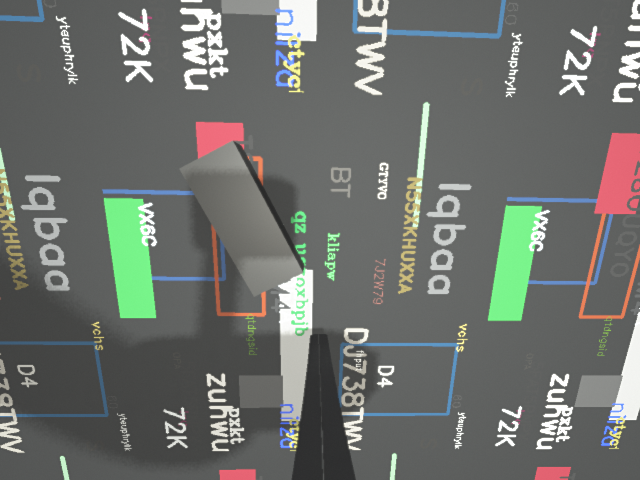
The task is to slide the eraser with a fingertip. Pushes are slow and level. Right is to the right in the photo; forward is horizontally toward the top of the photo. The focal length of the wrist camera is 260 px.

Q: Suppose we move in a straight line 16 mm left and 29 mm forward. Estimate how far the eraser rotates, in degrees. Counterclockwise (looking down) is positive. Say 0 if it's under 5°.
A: 0
